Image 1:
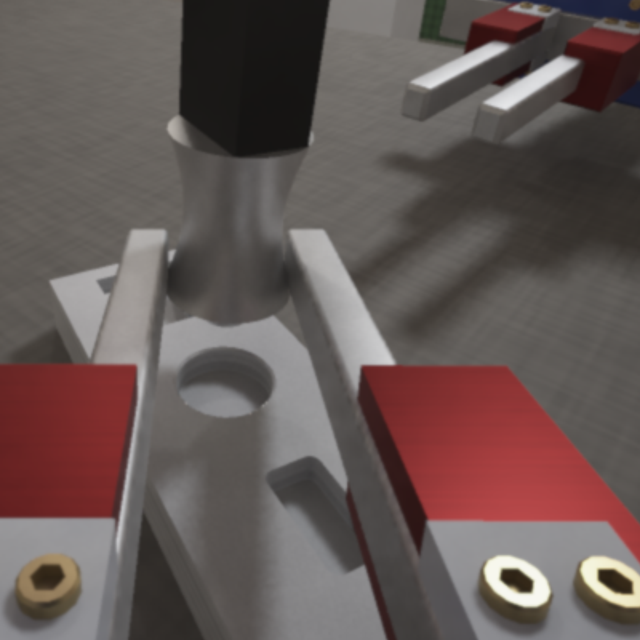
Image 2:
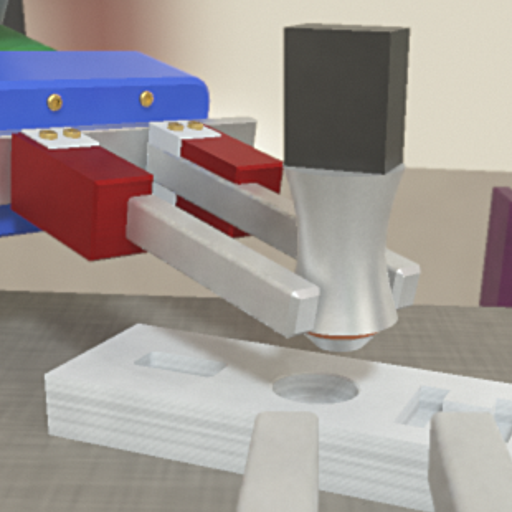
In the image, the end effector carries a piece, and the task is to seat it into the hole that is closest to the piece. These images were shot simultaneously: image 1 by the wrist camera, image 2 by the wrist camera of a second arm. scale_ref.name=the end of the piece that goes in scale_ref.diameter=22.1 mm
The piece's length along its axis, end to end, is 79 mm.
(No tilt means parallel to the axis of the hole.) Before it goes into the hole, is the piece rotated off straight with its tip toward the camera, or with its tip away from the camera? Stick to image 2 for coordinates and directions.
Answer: It's rotated with its tip away from the camera.
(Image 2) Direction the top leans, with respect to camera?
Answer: Toward the camera.
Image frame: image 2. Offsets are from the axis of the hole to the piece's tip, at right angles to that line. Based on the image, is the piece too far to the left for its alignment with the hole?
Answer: No
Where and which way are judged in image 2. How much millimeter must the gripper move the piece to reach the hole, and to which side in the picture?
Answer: 6.0 mm to the left
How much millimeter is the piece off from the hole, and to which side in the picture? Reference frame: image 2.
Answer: 6.0 mm to the right
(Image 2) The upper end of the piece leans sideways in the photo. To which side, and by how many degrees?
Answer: Left, 2°
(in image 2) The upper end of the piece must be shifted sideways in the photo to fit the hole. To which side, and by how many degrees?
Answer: Right, 2°
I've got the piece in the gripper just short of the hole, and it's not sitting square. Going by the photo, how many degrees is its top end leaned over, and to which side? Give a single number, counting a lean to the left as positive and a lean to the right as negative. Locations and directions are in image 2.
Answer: 2°
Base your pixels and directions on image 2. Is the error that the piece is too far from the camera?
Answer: No
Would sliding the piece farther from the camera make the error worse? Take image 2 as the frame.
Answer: No
